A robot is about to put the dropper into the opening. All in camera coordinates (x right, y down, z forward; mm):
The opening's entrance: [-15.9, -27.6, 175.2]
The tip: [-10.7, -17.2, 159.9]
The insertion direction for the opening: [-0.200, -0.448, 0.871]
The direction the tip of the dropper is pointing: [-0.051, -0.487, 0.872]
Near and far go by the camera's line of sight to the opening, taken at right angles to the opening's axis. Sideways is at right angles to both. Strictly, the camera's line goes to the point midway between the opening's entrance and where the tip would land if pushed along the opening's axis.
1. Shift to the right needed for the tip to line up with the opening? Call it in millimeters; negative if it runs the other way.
-1
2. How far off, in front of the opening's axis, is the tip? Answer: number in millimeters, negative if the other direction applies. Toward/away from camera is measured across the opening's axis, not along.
-3
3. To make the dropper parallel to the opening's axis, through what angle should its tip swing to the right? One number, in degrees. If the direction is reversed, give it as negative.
-9
